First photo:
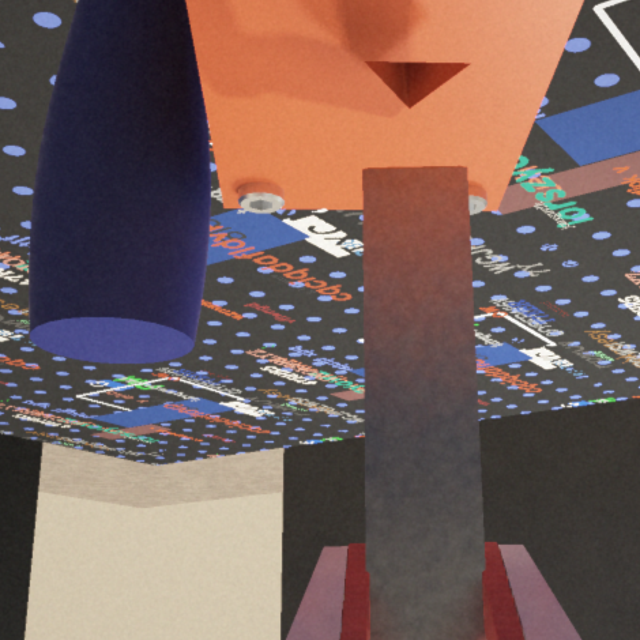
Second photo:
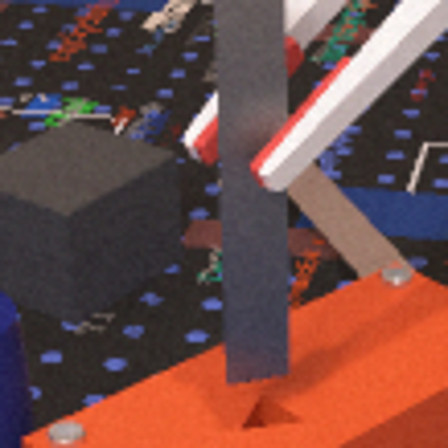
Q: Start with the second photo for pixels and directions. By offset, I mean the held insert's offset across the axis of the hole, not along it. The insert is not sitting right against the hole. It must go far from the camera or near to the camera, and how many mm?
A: Far from the camera, by 2.2 mm.

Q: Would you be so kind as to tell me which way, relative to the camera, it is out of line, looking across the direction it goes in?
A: Toward the camera

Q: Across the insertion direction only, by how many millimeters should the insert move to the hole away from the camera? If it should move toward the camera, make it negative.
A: +2.2 mm

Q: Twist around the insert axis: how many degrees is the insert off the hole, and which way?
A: 4.2°, counterclockwise

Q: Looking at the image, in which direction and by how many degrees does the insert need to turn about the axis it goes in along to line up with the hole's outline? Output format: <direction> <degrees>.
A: clockwise 4.2

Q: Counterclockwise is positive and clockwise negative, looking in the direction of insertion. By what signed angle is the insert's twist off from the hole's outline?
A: +4.2°

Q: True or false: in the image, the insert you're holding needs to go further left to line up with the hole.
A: False

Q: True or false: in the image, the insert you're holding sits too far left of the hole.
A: True

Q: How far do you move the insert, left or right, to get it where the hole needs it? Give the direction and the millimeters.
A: 2.6 mm right
